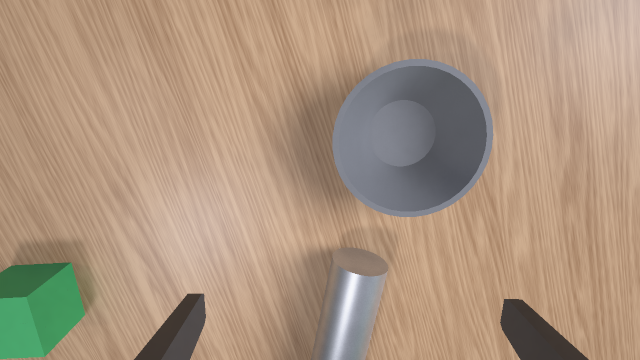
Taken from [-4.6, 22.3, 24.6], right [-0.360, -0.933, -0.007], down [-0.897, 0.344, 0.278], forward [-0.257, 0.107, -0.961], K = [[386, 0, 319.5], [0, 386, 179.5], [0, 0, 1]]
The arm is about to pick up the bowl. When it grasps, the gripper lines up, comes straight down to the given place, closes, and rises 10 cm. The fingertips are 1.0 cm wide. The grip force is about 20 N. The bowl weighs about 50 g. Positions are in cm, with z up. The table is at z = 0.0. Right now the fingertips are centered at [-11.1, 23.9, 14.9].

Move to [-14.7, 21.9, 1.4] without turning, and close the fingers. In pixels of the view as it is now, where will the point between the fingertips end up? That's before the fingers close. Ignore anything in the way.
[385, 218]

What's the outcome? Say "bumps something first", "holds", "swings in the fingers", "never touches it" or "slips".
never touches it
